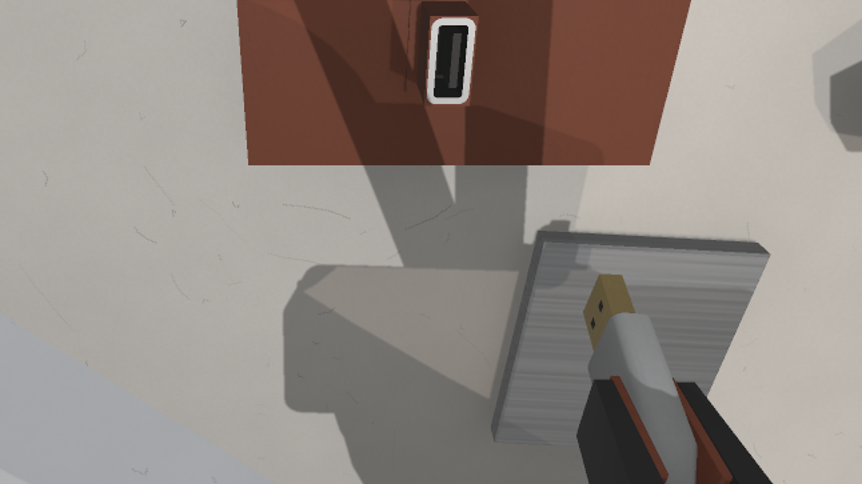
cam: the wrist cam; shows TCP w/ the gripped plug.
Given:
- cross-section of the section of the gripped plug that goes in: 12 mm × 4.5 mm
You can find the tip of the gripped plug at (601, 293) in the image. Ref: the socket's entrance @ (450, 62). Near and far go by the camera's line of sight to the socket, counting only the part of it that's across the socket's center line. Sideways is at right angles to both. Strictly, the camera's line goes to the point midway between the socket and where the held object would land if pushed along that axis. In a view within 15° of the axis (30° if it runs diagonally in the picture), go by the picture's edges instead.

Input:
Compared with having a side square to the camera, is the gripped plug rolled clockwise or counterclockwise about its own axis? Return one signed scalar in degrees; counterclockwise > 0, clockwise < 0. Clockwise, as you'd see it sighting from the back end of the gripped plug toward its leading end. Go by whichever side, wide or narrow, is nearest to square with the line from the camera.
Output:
-27
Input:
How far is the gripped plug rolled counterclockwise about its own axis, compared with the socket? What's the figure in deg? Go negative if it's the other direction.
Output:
-2
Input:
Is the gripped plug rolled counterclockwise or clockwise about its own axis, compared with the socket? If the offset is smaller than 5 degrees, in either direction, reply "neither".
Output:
neither
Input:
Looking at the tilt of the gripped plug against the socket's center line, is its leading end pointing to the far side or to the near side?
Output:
Near side
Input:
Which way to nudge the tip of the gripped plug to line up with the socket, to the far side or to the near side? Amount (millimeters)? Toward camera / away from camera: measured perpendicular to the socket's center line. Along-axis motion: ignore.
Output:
57.1 mm to the near side
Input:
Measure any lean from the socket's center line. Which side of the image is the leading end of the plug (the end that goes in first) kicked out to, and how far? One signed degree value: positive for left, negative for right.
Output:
-10°
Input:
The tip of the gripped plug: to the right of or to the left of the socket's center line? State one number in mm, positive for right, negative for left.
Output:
2.3
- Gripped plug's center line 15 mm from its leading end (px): (620, 355)
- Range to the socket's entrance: 11.7 cm
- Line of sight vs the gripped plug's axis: 51 degrees
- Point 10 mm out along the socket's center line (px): (460, 79)
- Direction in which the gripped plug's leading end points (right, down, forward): [0.08, -0.67, 0.74]
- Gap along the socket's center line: 3.0 mm
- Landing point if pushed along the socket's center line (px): (596, 285)
